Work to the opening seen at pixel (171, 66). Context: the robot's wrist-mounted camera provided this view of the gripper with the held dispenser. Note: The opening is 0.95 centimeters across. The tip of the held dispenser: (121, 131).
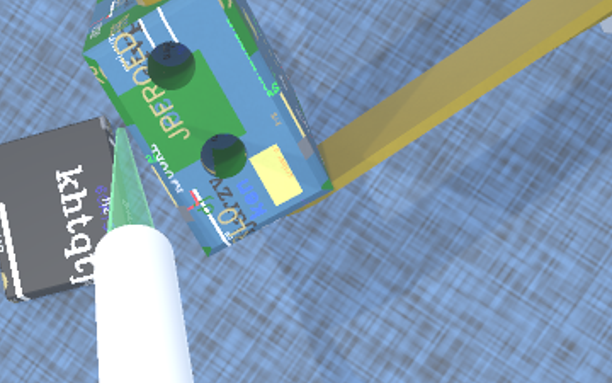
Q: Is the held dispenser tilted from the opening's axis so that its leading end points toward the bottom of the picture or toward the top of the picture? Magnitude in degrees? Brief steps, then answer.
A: Leading end at (121, 131)
50 mm back along its center line: (136, 280)
If it were straight, that would be at (108, 233)
The difference has a component of 48.8 px toward the bottom of the picture
At about 6.18 px/mm, that's 48.8 / 6.18 = 7.9 mm
Its back end leans asin(7.9 / 50) = 9° that way, so its leading end points toward the top of the picture
Answer: Up, 9 deg
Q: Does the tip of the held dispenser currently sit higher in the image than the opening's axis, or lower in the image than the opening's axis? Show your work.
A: Leading end at (121, 131), opening at (171, 66)
Gap along the axis ≈ 11.4 mm
Pushed straight in, it lands at (123, 114)
Its miss has a component of 48.5 px toward the bottom of the picture
Scale that way ≈ 5.08 px/mm
Offset = 48.5 / 5.08 = 9.5 mm
Answer: Lower
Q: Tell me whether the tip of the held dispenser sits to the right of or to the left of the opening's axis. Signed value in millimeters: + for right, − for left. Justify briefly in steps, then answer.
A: Leading end at (121, 131), opening at (171, 66)
Gap along the axis ≈ 11.4 mm
Pushed straight in, it lands at (123, 114)
Its miss has a component of 48.4 px left
Scale that way ≈ 5.12 px/mm
Offset = 48.4 / 5.12 = 9.5 mm
Answer: -9.5
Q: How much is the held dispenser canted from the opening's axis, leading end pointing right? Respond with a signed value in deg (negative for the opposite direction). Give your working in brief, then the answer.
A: Leading end at (121, 131)
50 mm back along its center line: (136, 280)
If it were straight, that would be at (108, 233)
The difference has a component of 25.9 px right
At about 6.72 px/mm, that's 25.9 / 6.72 = 3.9 mm
Its back end leans asin(3.9 / 50) = 4° that way, so its leading end points left
Answer: -4
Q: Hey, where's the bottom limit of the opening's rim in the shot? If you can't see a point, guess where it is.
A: (171, 90)
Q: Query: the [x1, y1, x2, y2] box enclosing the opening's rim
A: [146, 41, 195, 90]
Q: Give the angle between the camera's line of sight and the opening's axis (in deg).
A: 14 deg
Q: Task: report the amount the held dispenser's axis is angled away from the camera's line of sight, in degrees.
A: 26 deg
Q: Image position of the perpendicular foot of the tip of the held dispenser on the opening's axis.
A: (171, 81)
